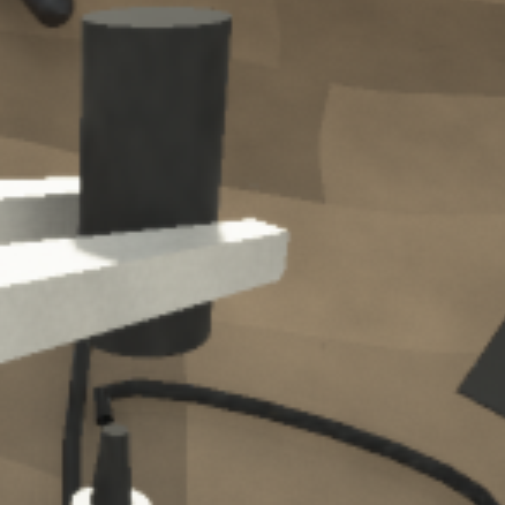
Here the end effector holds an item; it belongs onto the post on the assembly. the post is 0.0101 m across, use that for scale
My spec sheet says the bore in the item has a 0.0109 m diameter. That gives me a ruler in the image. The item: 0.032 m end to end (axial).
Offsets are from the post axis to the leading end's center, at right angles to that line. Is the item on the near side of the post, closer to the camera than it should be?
Yes
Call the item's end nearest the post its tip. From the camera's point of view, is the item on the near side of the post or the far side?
The near side.
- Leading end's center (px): [142, 332]
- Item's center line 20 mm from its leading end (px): [150, 145]
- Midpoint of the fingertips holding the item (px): [211, 222]
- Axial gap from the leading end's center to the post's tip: 13 mm
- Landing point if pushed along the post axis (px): [135, 441]
